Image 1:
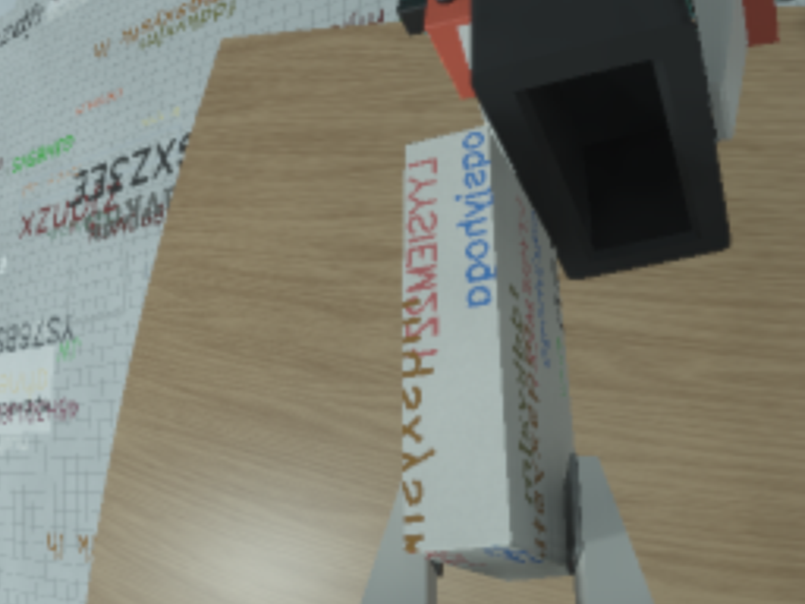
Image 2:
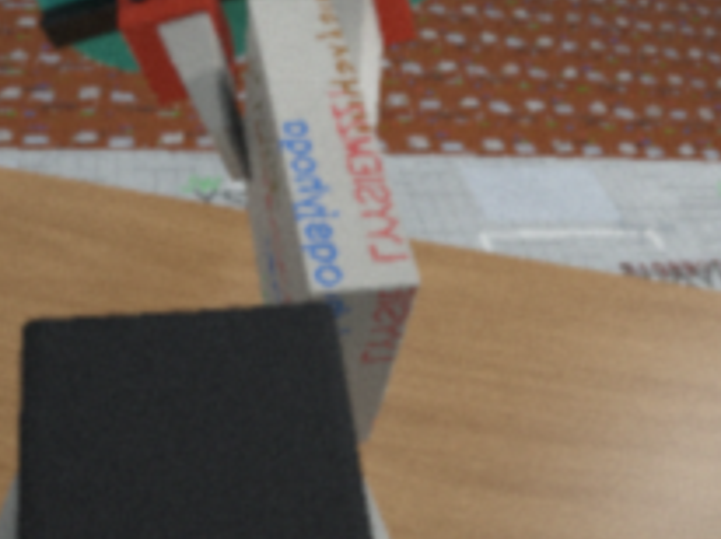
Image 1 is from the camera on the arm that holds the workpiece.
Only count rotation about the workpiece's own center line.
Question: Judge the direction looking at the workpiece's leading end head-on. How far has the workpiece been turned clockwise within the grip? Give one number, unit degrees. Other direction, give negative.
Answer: +17.3
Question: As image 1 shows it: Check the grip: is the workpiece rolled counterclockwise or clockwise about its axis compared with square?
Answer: counterclockwise
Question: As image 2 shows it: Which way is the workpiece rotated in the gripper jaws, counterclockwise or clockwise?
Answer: clockwise
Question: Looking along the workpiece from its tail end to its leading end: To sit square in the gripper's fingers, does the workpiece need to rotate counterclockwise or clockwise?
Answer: clockwise
